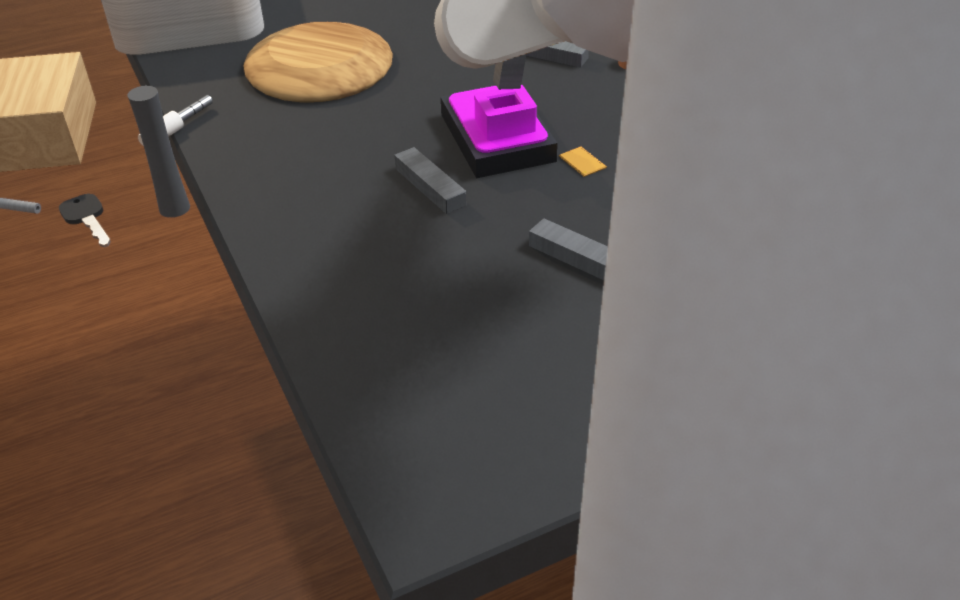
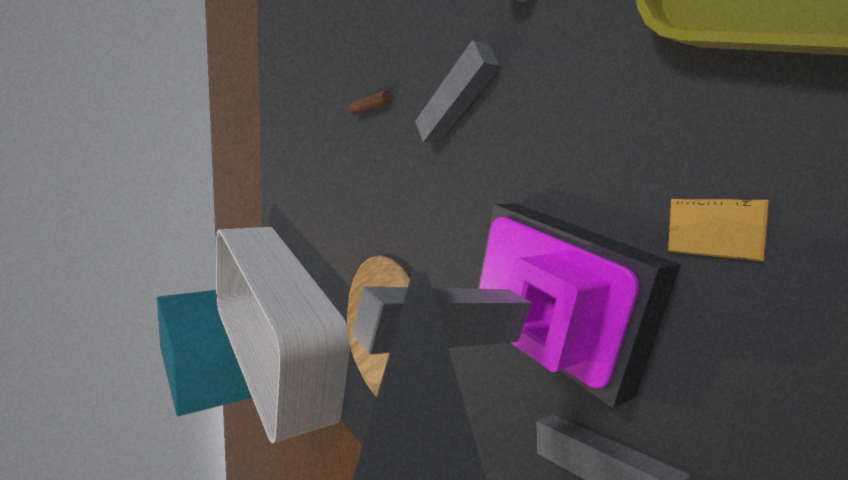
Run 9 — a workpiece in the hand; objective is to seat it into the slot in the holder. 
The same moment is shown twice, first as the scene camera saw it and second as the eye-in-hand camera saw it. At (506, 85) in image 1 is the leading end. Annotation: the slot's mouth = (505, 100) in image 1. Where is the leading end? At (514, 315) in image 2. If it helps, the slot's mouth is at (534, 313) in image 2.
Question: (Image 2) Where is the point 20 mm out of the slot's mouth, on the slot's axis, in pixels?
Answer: (491, 322)

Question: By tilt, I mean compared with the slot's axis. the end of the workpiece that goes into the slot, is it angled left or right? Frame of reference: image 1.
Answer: left

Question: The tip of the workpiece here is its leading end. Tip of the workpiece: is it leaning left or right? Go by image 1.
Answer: Left.

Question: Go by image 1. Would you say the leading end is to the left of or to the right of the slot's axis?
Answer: right

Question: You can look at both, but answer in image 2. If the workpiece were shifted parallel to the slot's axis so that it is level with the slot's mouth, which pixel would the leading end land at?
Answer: (534, 310)

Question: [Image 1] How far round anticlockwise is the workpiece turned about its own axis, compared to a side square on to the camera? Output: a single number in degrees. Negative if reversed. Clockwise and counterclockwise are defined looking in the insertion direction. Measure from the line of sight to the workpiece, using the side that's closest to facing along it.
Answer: 24

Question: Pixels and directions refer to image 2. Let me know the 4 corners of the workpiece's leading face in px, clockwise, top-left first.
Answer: (510, 291), (531, 303), (518, 340), (498, 326)

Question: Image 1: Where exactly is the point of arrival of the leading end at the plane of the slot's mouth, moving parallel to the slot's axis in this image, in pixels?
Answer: (506, 99)

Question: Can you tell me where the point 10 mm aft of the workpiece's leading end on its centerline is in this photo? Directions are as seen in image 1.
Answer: (509, 70)

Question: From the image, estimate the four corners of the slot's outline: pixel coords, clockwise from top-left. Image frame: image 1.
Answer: (488, 97), (514, 92), (521, 102), (495, 107)

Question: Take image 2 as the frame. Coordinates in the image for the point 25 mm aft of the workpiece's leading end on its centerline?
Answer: (458, 316)

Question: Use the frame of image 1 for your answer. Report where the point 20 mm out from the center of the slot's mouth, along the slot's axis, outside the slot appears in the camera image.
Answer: (505, 70)

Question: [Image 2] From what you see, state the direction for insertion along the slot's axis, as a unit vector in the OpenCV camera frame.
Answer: [0.83, -0.07, 0.55]

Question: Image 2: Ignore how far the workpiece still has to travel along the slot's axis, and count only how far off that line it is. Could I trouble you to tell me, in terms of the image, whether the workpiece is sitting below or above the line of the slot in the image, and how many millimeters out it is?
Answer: Above, 0.8 mm
